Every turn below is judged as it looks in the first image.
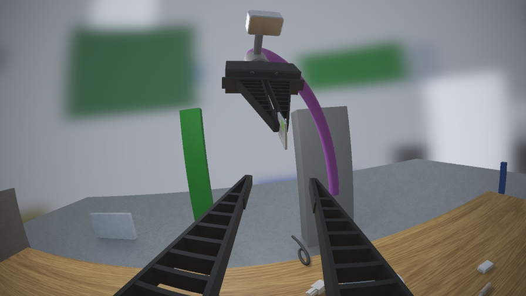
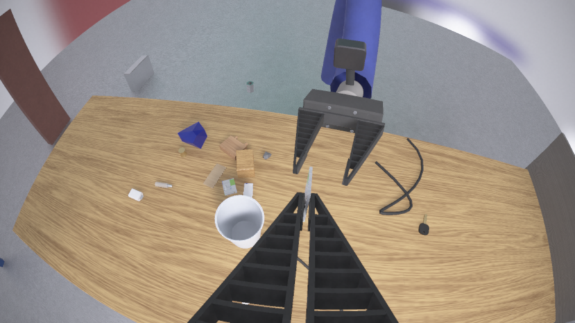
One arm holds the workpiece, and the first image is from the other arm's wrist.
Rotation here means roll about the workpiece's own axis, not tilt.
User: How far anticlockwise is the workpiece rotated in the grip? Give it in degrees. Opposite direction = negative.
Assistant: 7
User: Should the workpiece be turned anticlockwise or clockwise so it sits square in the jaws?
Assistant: Clockwise
